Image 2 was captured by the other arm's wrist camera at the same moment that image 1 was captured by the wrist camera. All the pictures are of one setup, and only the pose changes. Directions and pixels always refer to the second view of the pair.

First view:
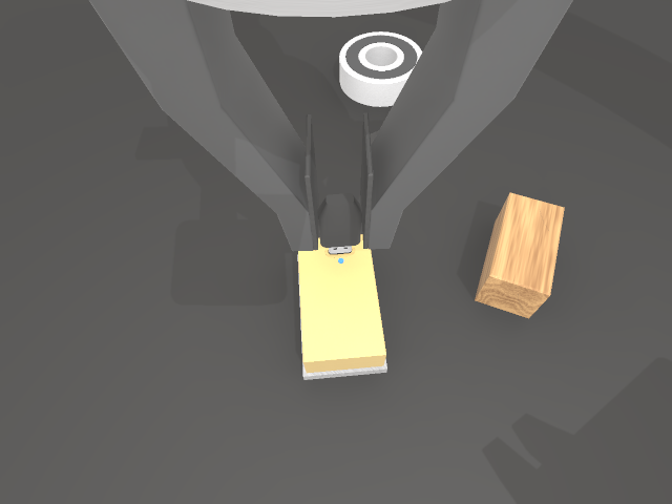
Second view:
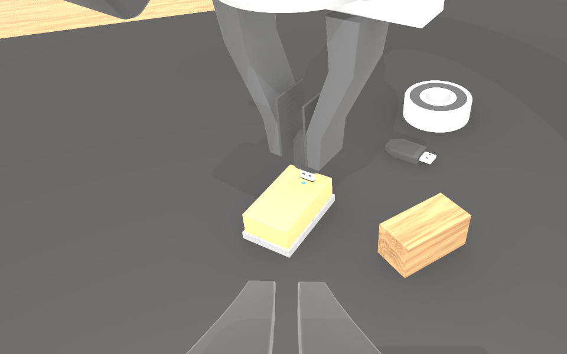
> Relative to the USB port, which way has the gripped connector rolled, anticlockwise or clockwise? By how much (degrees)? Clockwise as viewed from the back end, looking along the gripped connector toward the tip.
0°
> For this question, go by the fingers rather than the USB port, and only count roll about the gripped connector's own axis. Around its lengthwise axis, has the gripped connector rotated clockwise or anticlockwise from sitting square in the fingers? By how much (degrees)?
anticlockwise, 4°
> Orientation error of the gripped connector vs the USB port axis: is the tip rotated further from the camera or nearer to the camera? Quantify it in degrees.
0°
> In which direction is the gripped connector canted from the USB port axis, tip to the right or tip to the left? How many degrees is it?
left, 1°
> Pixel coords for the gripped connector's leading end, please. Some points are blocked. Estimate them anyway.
(307, 178)
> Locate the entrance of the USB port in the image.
(307, 178)

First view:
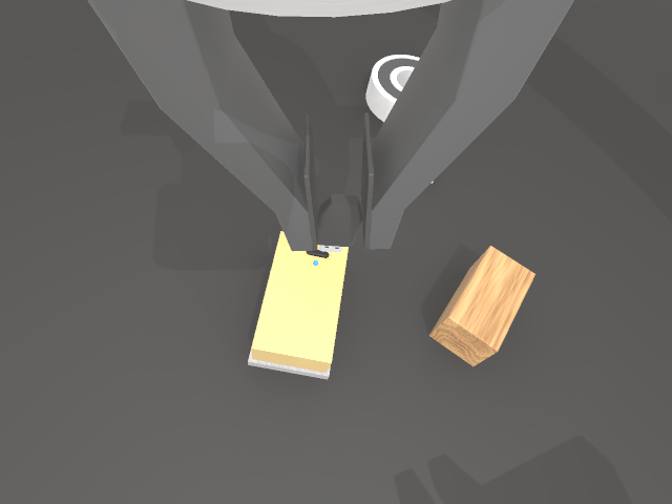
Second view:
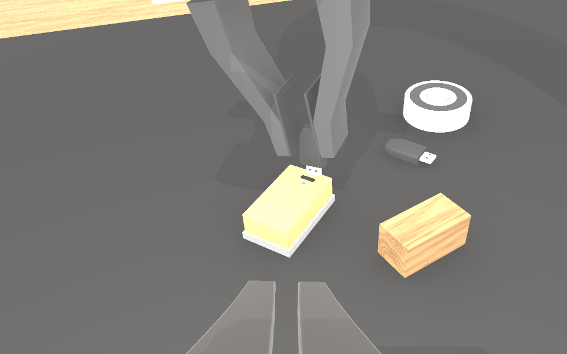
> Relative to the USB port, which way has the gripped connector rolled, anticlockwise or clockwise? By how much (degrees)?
anticlockwise, 9°
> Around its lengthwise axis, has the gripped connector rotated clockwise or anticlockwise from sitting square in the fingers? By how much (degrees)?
0°
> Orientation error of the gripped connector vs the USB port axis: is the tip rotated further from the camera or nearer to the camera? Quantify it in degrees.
0°
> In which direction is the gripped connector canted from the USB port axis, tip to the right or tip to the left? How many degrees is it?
0°
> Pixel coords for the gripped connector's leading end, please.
(314, 173)
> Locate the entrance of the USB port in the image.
(307, 178)

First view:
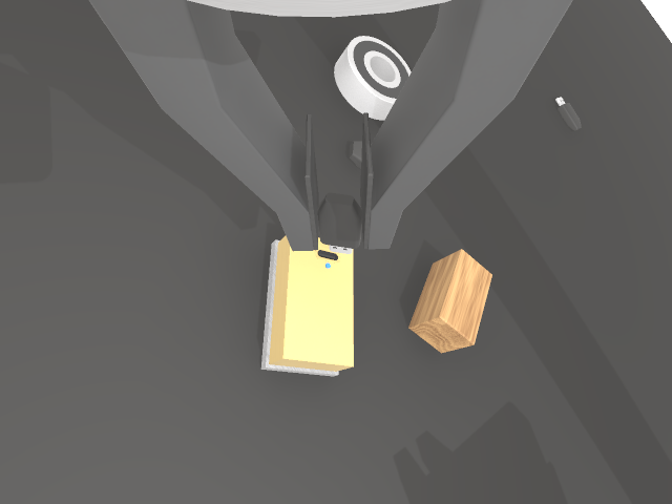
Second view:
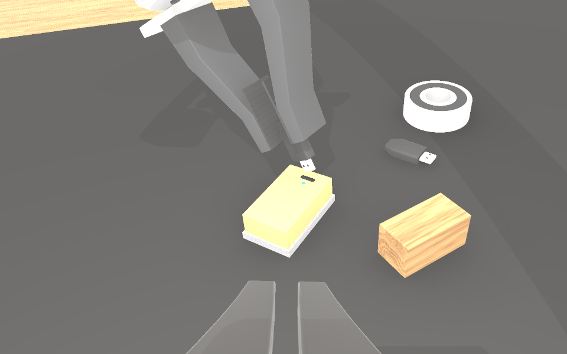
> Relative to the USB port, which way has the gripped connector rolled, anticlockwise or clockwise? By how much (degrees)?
clockwise, 12°
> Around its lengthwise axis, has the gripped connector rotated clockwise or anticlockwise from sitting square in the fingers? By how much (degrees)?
clockwise, 12°
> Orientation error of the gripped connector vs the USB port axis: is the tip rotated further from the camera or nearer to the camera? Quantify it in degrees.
nearer, 23°
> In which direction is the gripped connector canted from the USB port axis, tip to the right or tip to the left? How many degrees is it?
right, 22°
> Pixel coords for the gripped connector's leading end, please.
(310, 170)
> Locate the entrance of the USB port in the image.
(307, 178)

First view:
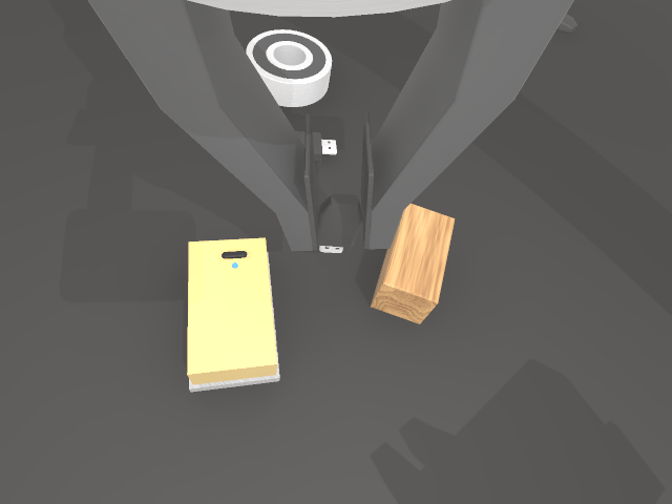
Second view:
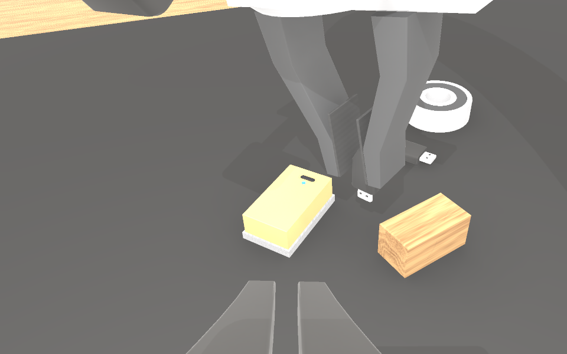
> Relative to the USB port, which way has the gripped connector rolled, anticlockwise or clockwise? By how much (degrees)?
clockwise, 8°
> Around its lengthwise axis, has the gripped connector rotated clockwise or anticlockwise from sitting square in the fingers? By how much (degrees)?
0°
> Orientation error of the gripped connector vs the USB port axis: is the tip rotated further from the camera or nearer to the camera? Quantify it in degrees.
0°
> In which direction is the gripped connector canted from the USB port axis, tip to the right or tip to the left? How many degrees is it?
0°
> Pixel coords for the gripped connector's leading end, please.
(365, 198)
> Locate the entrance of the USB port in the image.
(307, 178)
